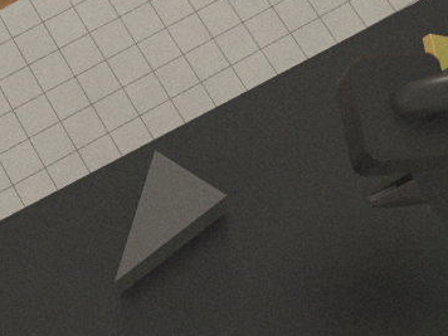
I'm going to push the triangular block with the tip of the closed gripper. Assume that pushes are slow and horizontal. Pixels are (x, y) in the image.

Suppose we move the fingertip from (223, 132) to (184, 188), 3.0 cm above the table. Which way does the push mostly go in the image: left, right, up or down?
down

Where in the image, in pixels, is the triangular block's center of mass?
(167, 216)

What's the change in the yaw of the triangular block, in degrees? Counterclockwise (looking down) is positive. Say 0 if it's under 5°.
0
